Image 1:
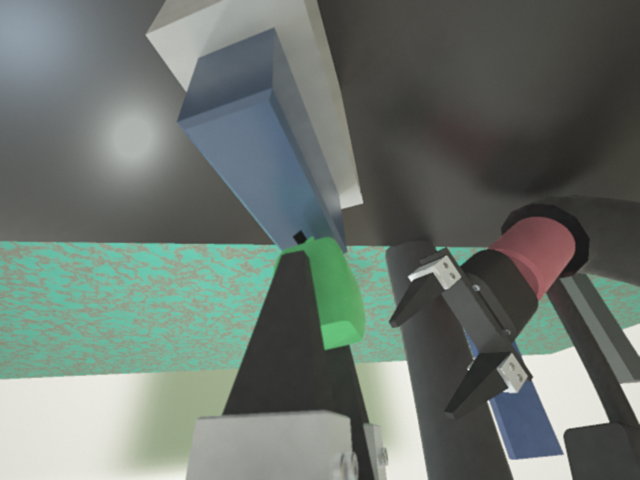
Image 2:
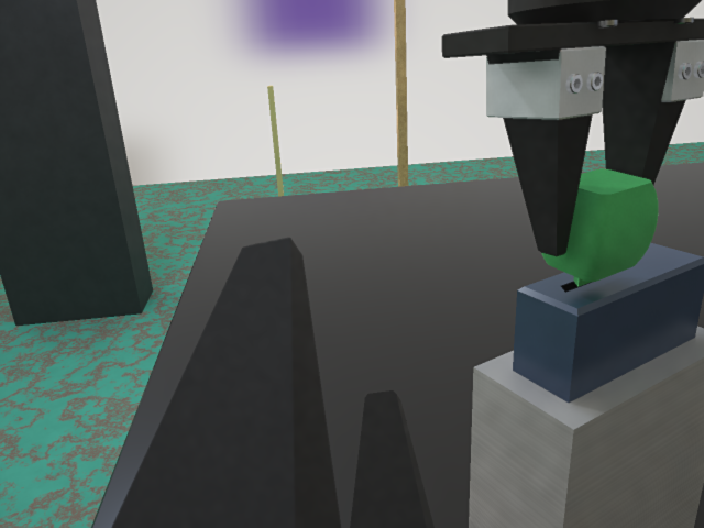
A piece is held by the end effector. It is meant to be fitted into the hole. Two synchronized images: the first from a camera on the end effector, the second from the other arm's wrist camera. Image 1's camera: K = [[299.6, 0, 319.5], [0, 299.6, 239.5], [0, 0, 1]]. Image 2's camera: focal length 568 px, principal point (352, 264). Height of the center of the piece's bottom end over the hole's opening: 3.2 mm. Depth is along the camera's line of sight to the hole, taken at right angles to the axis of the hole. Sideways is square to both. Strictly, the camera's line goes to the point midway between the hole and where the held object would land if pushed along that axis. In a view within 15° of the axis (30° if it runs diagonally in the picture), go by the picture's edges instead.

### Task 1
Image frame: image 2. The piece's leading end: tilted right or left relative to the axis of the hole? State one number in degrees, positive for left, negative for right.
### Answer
+3
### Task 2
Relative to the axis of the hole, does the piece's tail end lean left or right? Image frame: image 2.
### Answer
Right
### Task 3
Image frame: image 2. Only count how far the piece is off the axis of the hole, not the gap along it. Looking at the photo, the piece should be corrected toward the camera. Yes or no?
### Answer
No
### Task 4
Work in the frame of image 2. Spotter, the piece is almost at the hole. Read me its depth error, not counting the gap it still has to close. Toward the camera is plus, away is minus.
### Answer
+2.4 mm
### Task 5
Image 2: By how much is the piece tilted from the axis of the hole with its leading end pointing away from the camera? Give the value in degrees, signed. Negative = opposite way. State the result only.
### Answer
+3
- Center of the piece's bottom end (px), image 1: (313, 246)
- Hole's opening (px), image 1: (302, 242)
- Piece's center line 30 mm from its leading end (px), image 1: (325, 325)
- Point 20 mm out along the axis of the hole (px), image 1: (305, 290)
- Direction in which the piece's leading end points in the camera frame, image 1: [-0.13, -0.81, 0.57]
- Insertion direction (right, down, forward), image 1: [-0.07, -0.82, 0.57]
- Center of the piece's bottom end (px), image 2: (587, 279)
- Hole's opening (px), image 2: (575, 284)
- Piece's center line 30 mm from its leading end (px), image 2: (602, 192)
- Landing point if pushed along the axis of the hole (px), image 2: (586, 288)
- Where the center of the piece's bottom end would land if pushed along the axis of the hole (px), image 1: (313, 239)
